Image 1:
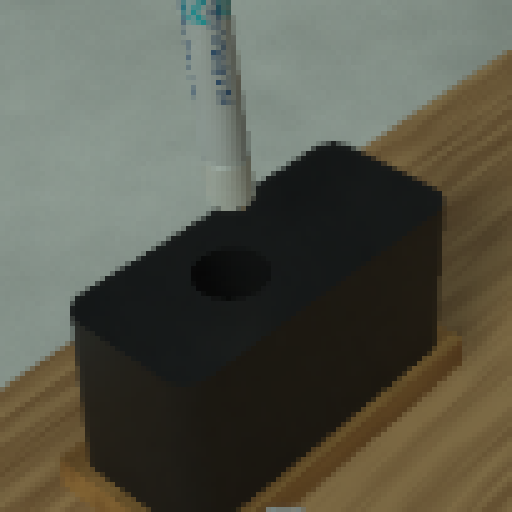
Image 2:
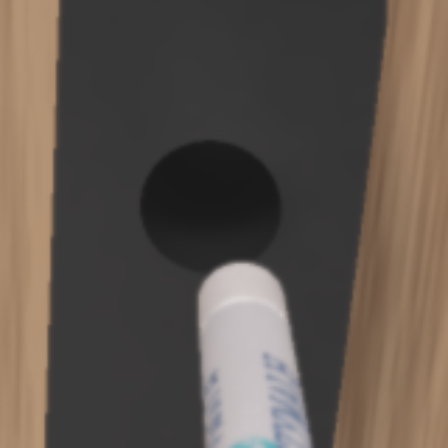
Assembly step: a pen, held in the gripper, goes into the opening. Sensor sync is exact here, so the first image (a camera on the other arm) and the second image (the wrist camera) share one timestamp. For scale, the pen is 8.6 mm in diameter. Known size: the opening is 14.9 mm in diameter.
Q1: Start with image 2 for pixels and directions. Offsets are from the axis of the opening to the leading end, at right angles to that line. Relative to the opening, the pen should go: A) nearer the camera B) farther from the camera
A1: A
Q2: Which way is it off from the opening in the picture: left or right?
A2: Right
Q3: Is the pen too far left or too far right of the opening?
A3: right
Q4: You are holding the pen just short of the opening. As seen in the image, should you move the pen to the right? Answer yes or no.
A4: No
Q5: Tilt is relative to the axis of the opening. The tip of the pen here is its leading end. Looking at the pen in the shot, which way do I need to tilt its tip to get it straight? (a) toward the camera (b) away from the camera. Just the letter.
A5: a
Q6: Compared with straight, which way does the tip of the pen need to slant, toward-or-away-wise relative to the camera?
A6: Toward the camera
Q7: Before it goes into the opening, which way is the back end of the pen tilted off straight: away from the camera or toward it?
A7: The back end is tilted 3° toward the camera.
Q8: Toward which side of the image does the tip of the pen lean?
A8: Left
